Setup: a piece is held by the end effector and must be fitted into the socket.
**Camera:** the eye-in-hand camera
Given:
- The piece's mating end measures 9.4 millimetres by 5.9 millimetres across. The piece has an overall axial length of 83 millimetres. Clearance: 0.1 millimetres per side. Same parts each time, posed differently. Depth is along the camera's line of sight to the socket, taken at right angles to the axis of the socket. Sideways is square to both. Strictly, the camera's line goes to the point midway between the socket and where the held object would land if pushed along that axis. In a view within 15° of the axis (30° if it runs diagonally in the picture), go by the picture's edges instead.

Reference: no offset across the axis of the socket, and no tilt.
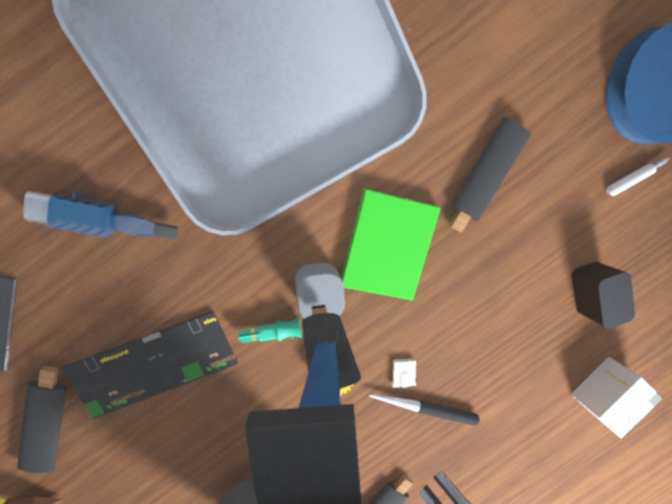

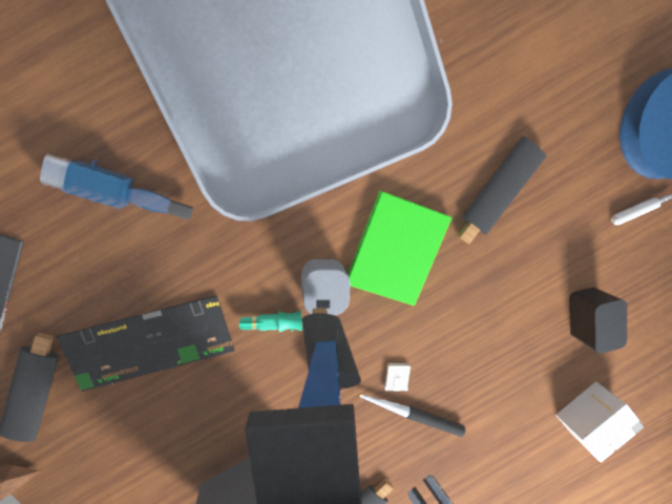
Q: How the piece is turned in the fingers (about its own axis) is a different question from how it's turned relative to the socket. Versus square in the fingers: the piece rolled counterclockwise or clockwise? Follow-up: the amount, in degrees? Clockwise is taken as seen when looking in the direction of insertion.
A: 10° clockwise
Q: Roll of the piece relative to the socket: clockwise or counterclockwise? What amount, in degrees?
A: 3° clockwise
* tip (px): (319, 312)
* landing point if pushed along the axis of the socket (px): (318, 308)
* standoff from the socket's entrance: 7 mm

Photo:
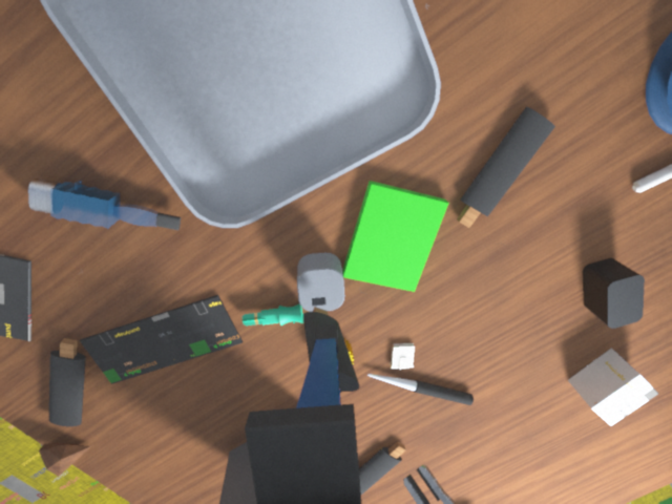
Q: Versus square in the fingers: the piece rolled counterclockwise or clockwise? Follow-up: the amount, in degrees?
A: 26° clockwise
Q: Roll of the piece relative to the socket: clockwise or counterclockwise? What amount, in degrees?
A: 26° clockwise
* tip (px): (319, 312)
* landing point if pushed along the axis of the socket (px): (318, 303)
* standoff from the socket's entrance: 11 mm

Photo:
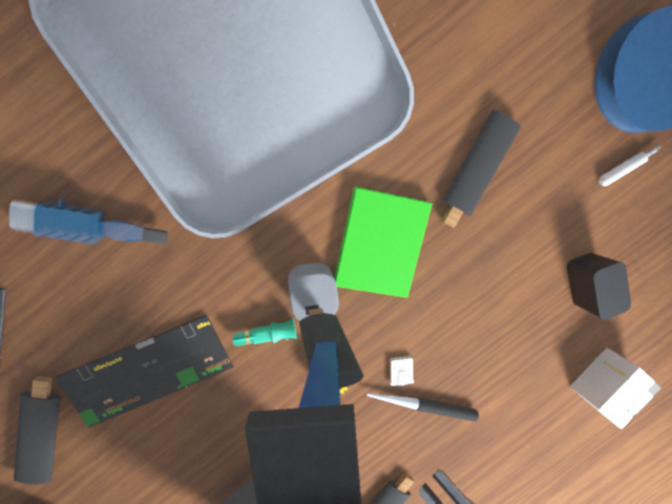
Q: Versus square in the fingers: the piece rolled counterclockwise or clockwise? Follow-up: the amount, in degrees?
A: 0°
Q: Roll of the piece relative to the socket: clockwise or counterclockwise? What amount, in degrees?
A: 2° clockwise
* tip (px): (315, 312)
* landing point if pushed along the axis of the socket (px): (315, 311)
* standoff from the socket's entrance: 3 mm

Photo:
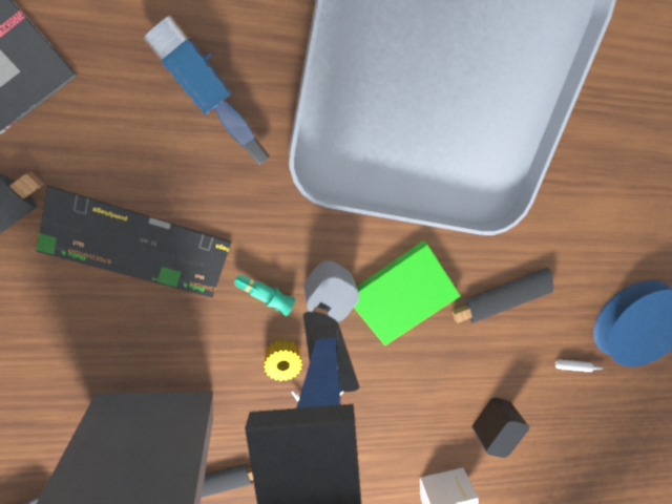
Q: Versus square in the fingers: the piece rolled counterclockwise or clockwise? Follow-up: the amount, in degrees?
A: 27° clockwise
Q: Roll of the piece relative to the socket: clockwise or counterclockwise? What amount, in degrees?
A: 13° counterclockwise
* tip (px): (319, 312)
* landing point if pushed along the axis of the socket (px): (317, 305)
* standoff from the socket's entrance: 10 mm

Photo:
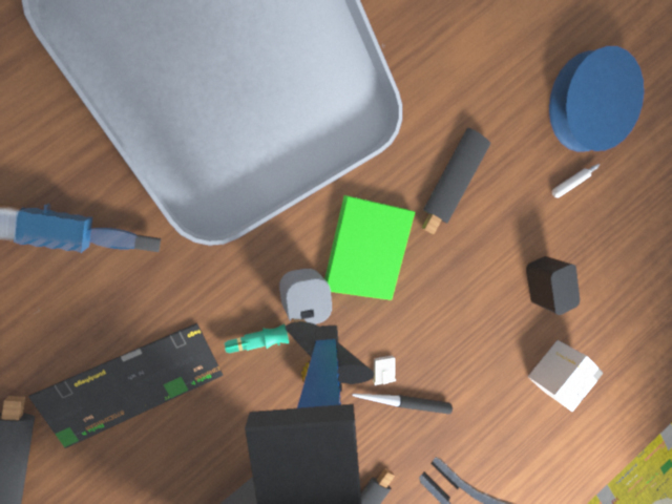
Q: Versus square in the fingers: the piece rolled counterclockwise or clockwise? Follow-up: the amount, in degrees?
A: 19° clockwise
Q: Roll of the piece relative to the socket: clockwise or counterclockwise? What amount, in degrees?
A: 19° clockwise
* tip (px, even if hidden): (296, 322)
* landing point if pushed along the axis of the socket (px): (293, 316)
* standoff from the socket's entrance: 11 mm

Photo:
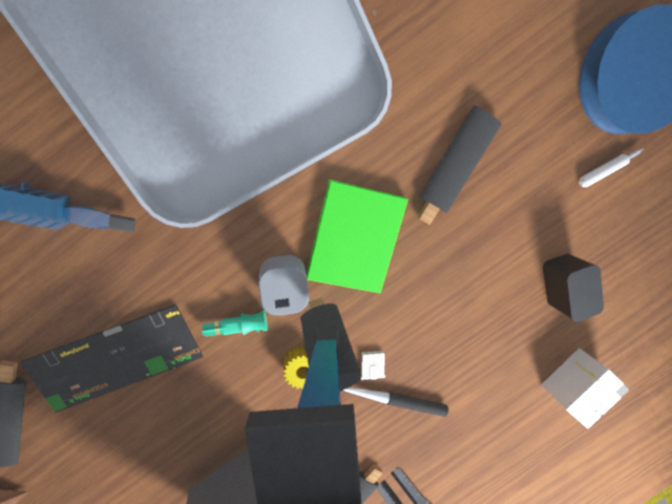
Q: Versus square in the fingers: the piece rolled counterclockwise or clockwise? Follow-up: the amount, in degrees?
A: 14° counterclockwise
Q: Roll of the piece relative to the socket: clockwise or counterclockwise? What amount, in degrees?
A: 14° counterclockwise
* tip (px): (316, 303)
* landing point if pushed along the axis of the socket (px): (315, 300)
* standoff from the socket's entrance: 5 mm

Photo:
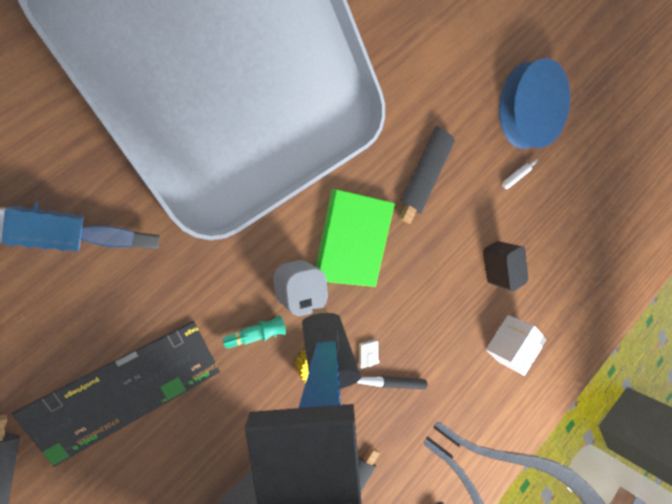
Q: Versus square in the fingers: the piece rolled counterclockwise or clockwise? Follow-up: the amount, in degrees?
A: 0°
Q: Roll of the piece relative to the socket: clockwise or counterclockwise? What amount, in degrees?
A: 0°
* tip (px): (319, 312)
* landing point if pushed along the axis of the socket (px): (305, 301)
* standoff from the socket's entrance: 23 mm
